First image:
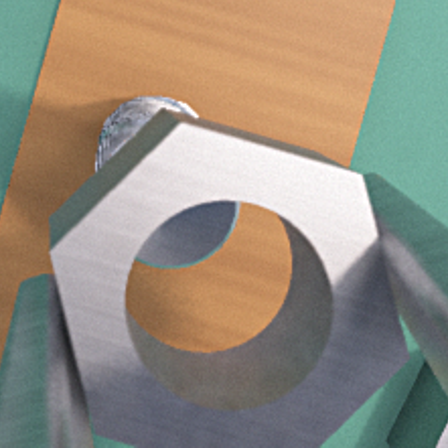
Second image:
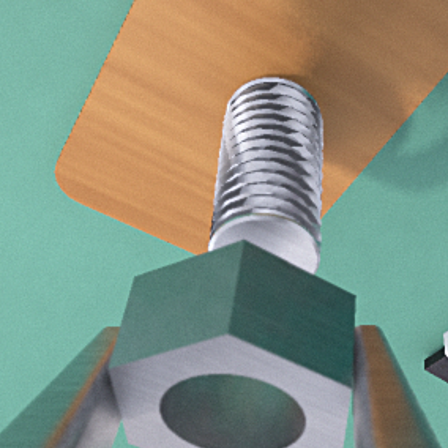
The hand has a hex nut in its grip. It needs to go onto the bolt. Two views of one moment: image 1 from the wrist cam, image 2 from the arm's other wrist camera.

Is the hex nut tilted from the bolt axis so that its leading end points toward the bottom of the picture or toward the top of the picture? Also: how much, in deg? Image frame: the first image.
down, 1 degree
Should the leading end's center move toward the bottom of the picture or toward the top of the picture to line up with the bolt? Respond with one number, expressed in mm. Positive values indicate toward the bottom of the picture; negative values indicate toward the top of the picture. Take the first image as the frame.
-4.2
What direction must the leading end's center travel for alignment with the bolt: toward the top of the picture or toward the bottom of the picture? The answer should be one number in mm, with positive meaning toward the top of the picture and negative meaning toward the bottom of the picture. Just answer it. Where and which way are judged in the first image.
4.2
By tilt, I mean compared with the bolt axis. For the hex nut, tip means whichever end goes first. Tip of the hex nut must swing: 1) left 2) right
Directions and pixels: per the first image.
2
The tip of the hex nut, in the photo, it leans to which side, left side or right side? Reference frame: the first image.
left
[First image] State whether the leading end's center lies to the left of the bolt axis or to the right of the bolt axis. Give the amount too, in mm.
right, 3.1 mm
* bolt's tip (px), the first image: x=168, y=198
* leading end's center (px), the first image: x=202, y=262
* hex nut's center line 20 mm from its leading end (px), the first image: x=227, y=303
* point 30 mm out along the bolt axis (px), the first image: x=183, y=244
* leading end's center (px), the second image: x=247, y=326
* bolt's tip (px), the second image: x=264, y=259
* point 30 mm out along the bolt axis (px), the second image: x=256, y=375
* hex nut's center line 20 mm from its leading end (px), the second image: x=233, y=415
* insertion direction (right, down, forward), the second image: [-0.01, -0.80, 0.60]
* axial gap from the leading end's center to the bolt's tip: 22.4 mm
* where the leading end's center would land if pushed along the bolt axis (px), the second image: x=254, y=241
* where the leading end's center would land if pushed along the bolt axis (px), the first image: x=188, y=225
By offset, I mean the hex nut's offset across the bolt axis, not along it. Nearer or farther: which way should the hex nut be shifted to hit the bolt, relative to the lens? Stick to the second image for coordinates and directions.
Farther
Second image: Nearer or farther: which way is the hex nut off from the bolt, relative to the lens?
Nearer
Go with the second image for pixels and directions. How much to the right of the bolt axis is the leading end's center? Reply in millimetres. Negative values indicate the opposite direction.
-2.3
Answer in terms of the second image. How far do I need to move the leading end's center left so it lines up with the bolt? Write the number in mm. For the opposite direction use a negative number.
-2.3
